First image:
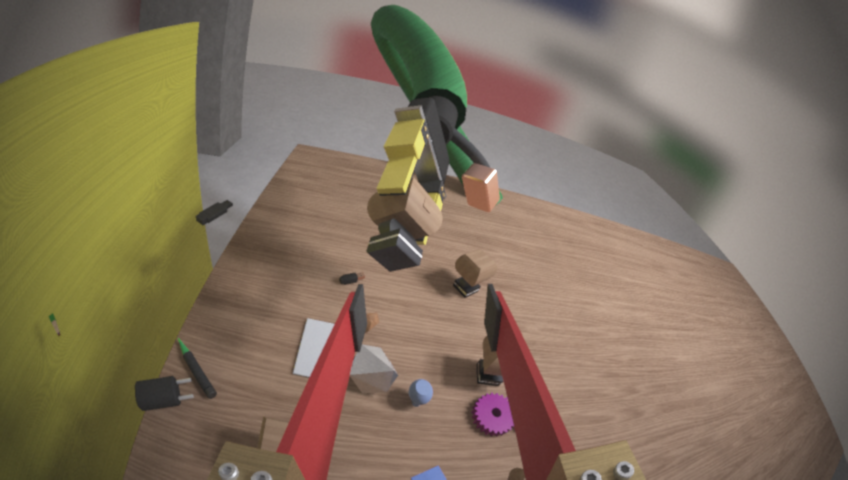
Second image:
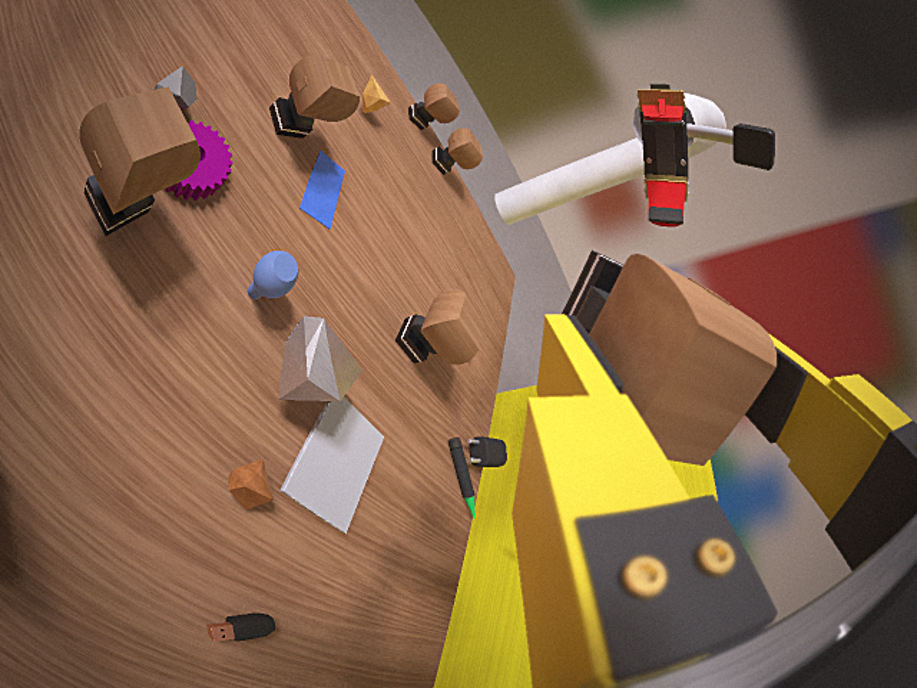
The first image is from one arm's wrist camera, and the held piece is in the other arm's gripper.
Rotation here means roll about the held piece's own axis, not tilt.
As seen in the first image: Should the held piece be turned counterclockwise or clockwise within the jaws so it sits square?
Clockwise

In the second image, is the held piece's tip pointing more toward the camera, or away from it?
Away

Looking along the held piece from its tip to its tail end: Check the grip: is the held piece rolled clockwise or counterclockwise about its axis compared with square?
Counterclockwise
